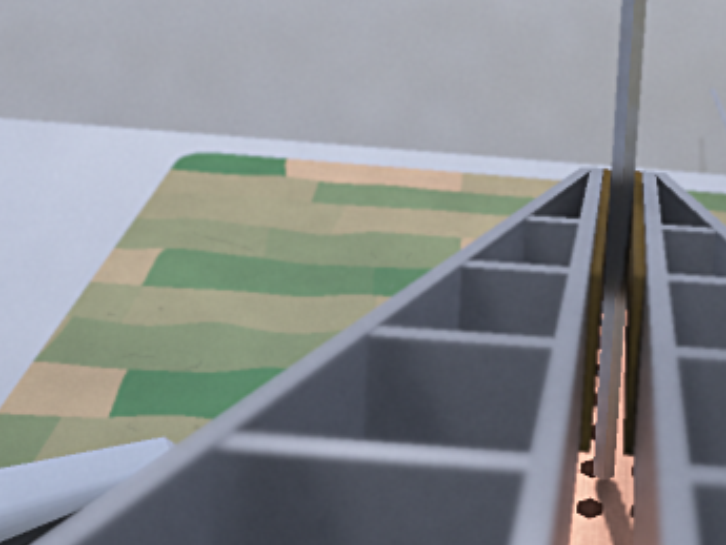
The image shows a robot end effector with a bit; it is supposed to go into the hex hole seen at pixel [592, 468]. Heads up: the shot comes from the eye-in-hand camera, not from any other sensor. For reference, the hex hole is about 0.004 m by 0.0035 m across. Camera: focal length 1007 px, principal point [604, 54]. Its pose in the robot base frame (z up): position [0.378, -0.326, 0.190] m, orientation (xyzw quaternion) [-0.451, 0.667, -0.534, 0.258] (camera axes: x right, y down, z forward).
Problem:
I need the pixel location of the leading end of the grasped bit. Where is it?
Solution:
[603, 473]
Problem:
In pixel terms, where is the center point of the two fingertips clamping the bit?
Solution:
[619, 233]
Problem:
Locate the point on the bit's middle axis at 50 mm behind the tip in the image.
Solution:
[624, 144]
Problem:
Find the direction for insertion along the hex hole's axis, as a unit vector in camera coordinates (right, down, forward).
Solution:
[-0.05, 0.95, 0.30]
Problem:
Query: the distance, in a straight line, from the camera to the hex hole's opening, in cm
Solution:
15.6 cm
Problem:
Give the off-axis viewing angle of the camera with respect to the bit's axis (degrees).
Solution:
50°
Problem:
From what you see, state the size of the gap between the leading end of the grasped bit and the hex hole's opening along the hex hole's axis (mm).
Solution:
1 mm
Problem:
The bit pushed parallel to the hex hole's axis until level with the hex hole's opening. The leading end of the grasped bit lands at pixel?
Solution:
[603, 479]
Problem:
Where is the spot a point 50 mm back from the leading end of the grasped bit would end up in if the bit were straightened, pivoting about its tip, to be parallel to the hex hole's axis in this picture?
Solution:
[624, 144]
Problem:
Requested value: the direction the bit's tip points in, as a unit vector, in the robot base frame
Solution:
[-0.04, -0.07, -1.00]
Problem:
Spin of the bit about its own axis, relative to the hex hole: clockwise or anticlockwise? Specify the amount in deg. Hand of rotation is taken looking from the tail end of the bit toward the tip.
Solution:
Can't tell exactly from this view: somewhere between 25° clockwise and 5° anticlockwise. A closer look or another angle would help.
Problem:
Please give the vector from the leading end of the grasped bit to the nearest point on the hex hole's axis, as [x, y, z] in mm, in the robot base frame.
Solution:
[2.5, 0.4, -0.1]
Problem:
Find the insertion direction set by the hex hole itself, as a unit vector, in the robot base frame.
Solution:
[-0.04, -0.07, -1.00]
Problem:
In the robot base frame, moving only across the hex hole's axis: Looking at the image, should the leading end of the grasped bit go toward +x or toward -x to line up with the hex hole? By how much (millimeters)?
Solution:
+x, 3 mm
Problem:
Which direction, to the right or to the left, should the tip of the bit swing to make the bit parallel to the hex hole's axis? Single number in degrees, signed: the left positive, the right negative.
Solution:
0
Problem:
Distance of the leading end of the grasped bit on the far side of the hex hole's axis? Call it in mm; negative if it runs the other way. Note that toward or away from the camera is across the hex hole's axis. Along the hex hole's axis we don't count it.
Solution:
-2
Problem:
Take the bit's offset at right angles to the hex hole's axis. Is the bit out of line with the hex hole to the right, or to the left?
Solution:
right
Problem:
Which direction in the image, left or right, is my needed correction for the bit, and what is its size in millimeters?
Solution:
Left, 2 mm
